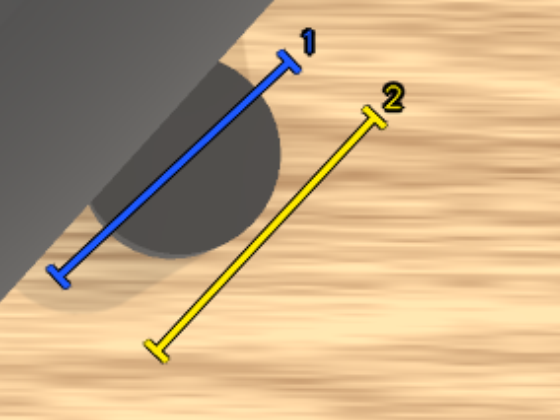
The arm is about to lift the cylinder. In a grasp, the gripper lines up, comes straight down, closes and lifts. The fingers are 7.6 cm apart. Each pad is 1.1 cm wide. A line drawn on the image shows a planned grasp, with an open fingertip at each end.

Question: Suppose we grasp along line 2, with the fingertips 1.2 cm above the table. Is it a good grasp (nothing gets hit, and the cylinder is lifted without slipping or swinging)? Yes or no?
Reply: No
